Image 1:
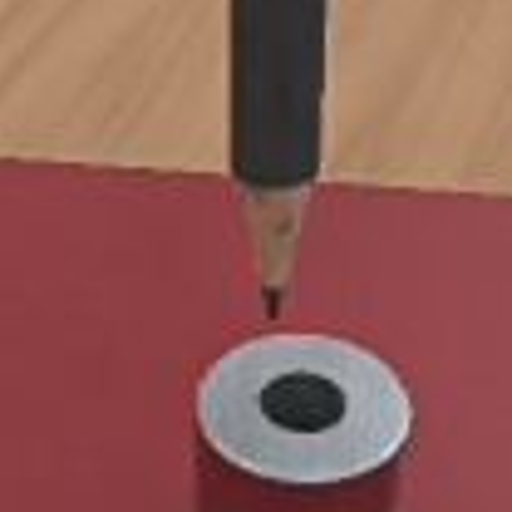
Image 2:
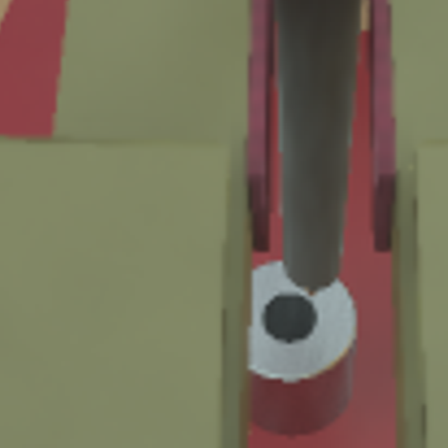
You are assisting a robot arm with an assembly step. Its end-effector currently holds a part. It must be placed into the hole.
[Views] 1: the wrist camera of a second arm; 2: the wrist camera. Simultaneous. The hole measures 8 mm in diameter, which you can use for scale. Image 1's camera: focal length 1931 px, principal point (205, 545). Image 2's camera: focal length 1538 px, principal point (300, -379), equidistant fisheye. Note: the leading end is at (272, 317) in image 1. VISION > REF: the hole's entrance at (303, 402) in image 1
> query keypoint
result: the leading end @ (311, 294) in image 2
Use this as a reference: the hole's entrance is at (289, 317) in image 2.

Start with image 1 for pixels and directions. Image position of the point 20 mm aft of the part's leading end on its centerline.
(275, 106)
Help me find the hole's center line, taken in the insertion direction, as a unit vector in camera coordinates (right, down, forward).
[-0.03, 0.68, 0.74]
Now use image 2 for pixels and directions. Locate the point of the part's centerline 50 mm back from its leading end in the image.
(314, 169)
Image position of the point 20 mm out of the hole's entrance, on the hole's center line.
(286, 261)
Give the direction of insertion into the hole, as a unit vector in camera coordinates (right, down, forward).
[0.01, 0.75, 0.66]
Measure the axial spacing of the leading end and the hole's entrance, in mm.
10 mm
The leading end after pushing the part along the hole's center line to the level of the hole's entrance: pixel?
(312, 320)
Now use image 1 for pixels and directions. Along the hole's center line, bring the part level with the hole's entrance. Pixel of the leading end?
(266, 401)
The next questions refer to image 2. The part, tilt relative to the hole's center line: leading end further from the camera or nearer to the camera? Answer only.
further
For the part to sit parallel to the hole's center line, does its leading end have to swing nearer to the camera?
yes
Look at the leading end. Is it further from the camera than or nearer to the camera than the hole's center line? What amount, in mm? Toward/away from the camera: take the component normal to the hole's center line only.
nearer, 1 mm
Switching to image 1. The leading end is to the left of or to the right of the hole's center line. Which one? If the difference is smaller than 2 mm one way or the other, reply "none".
left
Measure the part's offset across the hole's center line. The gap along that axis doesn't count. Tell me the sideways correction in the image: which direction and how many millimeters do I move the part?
Right, 3 mm
